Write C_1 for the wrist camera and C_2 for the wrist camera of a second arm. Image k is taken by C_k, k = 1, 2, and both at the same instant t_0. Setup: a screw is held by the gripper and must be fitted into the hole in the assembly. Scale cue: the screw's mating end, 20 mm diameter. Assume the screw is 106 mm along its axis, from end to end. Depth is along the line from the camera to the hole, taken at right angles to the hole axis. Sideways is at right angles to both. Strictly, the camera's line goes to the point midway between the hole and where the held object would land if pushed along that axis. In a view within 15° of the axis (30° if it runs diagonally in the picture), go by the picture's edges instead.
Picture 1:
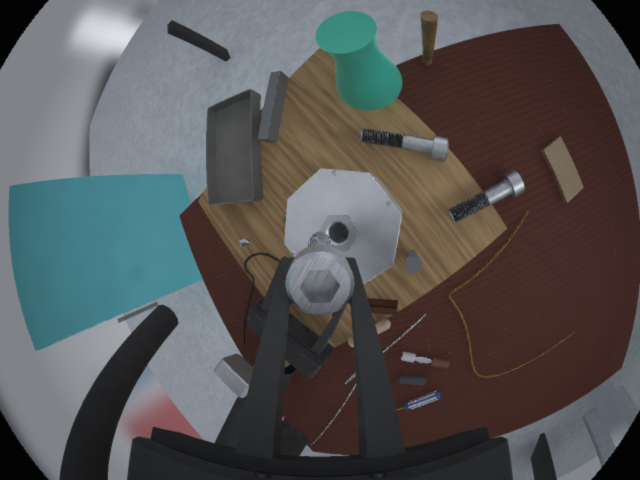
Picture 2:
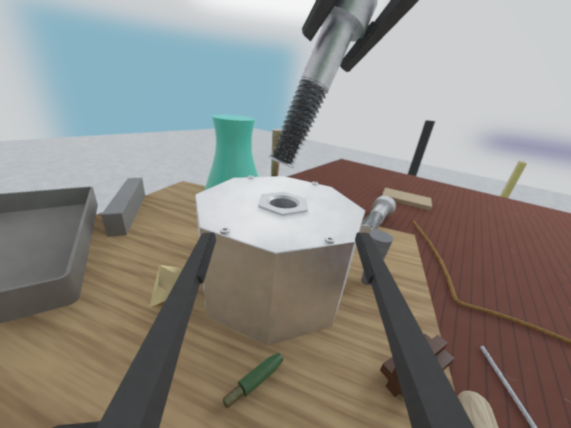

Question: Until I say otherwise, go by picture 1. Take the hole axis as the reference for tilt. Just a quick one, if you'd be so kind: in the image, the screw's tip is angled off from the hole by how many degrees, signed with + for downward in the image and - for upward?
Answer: -9°
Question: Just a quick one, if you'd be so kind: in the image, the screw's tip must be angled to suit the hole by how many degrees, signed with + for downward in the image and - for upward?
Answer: +9°
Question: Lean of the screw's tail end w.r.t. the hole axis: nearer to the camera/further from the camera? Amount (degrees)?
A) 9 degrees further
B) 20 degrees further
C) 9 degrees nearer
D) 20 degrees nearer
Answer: D
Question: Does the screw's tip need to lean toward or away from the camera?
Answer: It needs to lean toward the camera.
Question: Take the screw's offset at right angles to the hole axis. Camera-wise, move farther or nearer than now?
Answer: Nearer
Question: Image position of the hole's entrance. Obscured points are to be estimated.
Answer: (337, 233)
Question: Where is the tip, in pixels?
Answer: (319, 242)
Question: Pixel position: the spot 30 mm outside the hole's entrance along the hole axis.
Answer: (327, 238)
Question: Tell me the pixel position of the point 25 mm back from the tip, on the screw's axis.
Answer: (319, 248)
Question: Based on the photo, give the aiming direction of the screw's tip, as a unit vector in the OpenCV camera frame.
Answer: [0.00, -0.17, 0.98]
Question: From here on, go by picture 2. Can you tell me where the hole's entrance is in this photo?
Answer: (283, 201)
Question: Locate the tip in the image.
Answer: (281, 162)
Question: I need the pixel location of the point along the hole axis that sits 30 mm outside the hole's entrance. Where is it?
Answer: (287, 162)
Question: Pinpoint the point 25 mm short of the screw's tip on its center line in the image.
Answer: (296, 127)
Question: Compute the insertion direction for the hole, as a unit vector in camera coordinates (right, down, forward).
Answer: [-0.09, 0.89, 0.45]
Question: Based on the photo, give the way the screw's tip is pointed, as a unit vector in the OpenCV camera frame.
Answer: [-0.40, 0.88, 0.23]
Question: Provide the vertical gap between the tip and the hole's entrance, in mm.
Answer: 31.3
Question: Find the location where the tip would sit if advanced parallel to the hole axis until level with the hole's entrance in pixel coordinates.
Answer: (277, 204)
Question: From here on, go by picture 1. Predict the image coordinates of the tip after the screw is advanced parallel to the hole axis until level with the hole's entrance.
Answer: (331, 236)
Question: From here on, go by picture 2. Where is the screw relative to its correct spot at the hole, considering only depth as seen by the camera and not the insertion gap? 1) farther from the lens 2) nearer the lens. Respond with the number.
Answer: 2
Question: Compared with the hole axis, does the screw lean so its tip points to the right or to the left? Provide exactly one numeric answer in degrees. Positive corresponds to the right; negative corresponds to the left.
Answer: -18
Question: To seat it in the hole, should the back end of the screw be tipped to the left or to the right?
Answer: left
